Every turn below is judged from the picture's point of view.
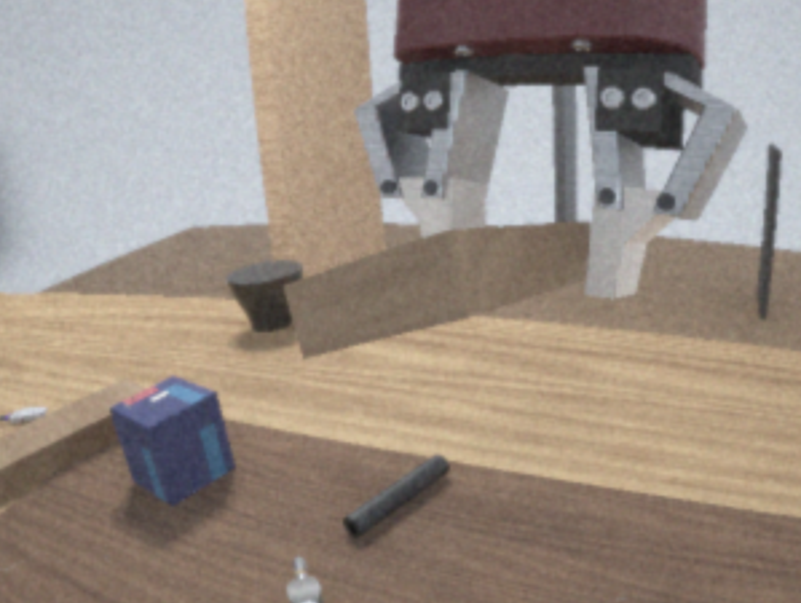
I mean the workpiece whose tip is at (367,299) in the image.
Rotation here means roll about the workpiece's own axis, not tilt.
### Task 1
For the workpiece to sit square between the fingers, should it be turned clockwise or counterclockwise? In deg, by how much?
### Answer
19° clockwise
